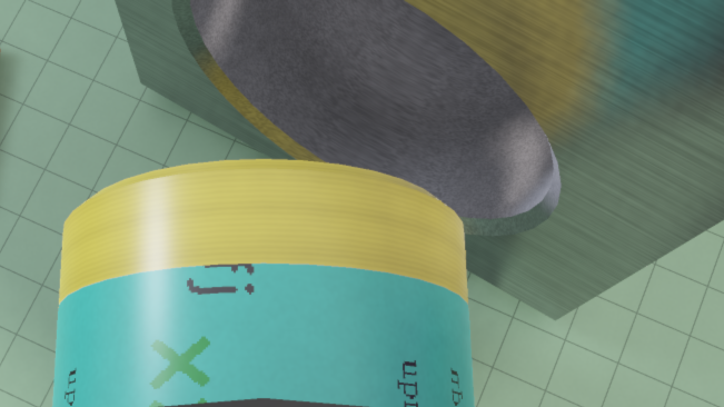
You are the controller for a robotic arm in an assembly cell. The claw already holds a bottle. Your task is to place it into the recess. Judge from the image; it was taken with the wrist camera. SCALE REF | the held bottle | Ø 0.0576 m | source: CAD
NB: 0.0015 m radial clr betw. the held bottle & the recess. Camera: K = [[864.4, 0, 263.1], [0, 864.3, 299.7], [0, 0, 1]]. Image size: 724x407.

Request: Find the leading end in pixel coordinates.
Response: (263, 231)

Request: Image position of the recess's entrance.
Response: (354, 110)

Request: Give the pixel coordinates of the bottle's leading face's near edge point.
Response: (292, 160)

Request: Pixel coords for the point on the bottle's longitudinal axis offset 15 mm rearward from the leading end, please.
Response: (263, 330)

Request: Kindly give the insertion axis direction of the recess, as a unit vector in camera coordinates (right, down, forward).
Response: [0.52, -0.83, 0.18]

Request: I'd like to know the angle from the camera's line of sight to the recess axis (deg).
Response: 66

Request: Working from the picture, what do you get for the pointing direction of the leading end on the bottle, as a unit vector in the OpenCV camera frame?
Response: [0.00, -0.97, 0.24]

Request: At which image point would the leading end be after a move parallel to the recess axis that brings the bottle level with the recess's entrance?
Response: (340, 111)

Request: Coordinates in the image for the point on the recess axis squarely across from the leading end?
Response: (276, 233)

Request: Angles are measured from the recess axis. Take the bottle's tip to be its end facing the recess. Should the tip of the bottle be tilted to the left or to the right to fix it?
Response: The tip should be tilted to the right.

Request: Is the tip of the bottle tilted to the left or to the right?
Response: The tip is tilted to the left.

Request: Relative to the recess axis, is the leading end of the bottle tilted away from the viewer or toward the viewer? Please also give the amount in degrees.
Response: 7 deg away

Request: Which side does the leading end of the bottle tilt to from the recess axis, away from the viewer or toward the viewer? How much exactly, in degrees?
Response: 7 deg away

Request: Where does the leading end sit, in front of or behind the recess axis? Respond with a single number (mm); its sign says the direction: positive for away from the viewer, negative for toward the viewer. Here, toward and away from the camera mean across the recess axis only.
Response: 2.9

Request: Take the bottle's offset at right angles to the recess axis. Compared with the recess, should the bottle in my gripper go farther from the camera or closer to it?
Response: It should go closer to the camera.
